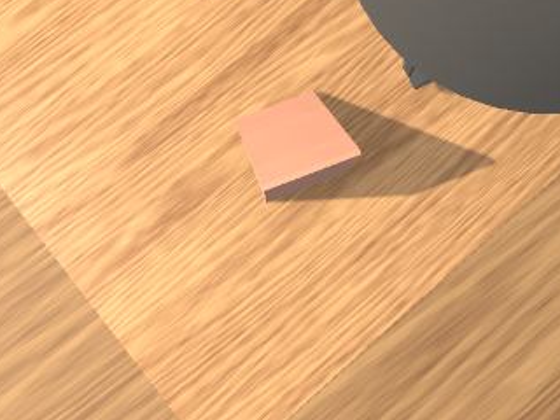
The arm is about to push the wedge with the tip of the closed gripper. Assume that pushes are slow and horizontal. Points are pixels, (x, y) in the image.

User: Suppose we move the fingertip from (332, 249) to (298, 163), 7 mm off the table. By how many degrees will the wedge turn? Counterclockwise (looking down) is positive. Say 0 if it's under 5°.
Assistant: 0
